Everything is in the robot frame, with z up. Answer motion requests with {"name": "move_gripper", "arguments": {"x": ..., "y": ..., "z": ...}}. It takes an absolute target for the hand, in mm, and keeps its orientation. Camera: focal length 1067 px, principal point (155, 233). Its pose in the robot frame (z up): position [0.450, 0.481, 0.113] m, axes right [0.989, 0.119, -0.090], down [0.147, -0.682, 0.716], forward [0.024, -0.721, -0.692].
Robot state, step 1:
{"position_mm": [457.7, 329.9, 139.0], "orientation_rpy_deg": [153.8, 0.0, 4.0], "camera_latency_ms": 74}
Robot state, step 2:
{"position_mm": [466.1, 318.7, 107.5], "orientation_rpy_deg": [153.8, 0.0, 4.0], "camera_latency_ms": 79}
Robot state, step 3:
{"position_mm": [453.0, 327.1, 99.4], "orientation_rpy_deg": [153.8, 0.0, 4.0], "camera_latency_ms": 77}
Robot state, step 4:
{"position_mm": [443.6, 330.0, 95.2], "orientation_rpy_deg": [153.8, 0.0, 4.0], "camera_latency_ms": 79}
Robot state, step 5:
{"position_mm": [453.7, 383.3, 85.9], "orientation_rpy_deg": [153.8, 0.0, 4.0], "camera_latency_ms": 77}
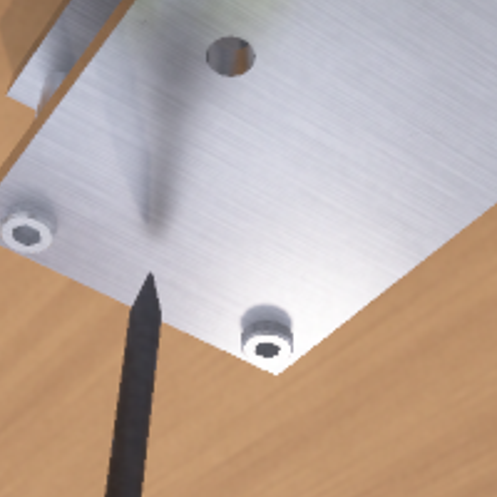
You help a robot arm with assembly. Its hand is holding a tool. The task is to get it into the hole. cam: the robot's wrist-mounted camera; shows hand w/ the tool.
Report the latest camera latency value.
77 ms
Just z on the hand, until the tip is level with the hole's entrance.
{"name": "move_gripper", "arguments": {"x": 453.7, "y": 383.3, "z": 83.0}}
